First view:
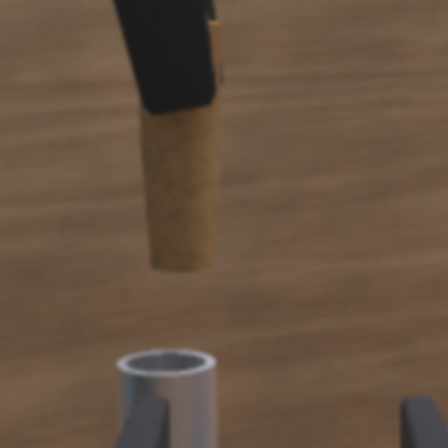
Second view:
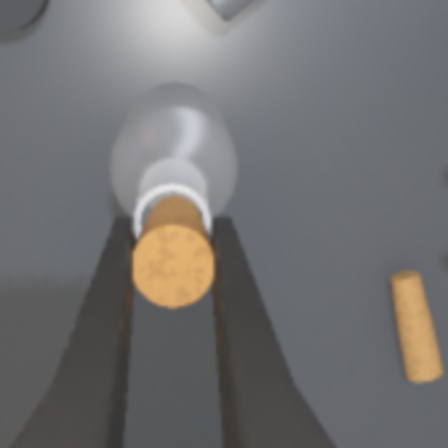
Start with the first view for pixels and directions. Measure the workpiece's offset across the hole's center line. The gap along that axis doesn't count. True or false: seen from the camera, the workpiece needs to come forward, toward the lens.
False
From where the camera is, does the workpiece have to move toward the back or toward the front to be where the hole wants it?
back
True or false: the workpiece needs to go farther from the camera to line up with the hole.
True
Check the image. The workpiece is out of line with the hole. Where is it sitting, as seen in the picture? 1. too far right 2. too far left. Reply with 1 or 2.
1
